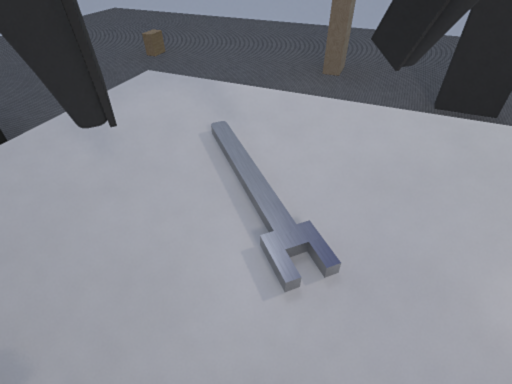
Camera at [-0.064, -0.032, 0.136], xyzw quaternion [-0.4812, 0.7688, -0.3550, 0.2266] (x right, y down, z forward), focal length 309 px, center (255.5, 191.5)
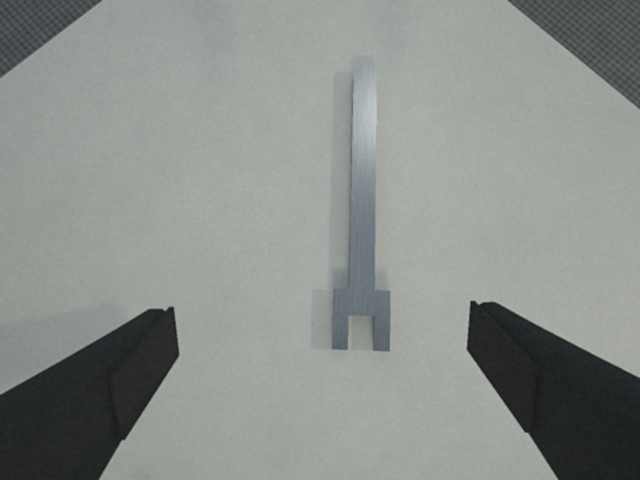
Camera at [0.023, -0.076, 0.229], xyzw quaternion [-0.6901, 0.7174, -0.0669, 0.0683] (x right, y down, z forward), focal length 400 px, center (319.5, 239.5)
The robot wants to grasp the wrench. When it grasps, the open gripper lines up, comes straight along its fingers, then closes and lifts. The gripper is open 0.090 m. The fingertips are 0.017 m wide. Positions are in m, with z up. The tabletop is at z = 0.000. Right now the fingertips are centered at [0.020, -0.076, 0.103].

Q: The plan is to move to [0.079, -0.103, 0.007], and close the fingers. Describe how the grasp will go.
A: It's held firmly, and lifts cleanly.

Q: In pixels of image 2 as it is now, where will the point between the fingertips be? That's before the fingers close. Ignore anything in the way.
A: [365, 215]

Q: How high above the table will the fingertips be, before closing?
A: 0.007 m
